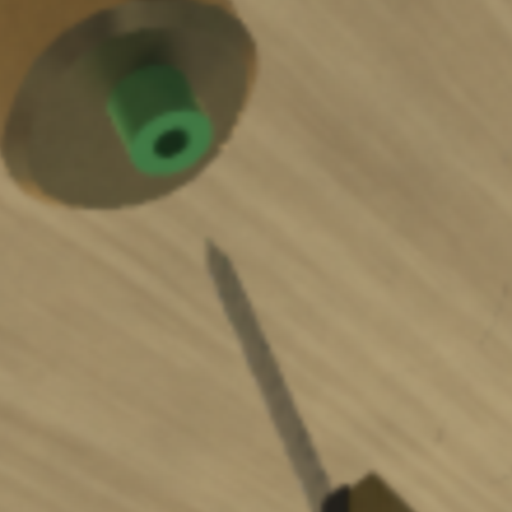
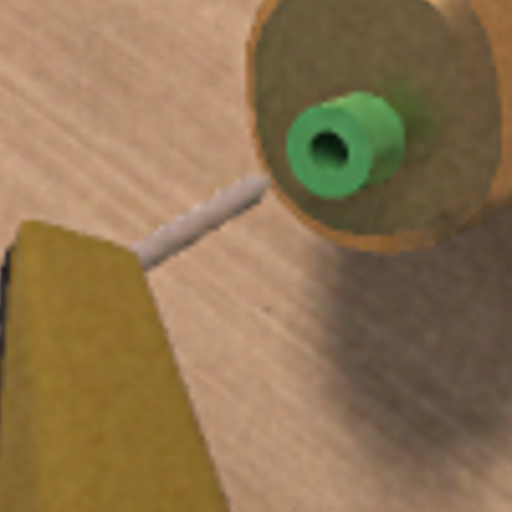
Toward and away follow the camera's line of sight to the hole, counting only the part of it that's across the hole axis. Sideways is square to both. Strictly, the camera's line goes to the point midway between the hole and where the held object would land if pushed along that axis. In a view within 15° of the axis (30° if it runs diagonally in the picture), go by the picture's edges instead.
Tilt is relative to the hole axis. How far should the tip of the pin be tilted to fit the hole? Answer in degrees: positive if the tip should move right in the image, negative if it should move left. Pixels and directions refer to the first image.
-2°

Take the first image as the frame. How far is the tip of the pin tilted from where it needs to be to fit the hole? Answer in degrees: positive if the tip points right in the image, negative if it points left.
+2°

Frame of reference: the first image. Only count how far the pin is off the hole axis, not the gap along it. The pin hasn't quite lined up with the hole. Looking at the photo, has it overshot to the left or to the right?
It has overshot to the left.

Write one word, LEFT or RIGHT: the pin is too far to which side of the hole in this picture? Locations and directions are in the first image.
LEFT

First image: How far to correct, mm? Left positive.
-1 mm

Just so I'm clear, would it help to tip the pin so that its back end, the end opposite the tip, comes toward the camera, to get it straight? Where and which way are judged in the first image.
No

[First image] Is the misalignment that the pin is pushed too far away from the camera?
No

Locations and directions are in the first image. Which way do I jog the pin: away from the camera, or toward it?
away

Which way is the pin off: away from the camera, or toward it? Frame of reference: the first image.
toward
